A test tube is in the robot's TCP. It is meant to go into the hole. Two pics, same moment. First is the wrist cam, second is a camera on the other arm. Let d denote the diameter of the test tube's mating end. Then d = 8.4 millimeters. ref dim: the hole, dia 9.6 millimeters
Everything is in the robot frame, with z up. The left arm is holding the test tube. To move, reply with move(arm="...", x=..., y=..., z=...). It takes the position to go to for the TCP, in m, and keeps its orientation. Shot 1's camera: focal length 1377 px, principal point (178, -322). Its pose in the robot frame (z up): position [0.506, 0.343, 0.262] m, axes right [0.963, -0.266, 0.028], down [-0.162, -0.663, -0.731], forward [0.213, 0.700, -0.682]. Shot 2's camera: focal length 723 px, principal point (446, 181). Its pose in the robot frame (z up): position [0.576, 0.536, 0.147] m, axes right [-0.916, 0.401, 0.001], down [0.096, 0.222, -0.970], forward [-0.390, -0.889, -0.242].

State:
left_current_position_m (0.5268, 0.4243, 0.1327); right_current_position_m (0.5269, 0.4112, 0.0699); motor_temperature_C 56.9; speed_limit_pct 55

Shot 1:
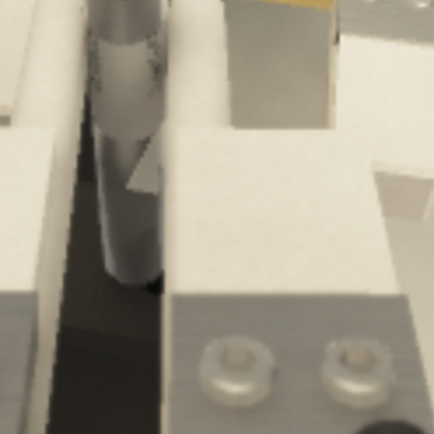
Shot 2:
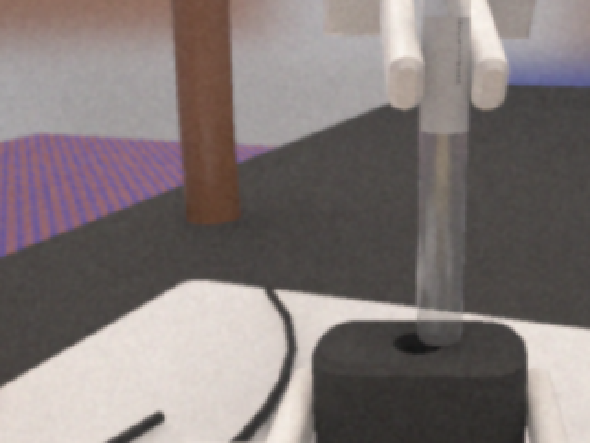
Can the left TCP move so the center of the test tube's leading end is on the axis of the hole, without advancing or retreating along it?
move(arm="left", x=0.5306, y=0.4233, z=0.1327)
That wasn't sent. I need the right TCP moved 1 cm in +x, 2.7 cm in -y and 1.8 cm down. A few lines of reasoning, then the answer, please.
Now at (0.5269, 0.4112, 0.0699)
Move by (0.0100, -0.0270, -0.0180)
x: 0.5269 + 0.0100 = 0.5369
y: 0.4112 - 0.0270 = 0.3842
z: 0.0699 - 0.0180 = 0.0519
Answer: move(arm="right", x=0.5369, y=0.3842, z=0.0519)
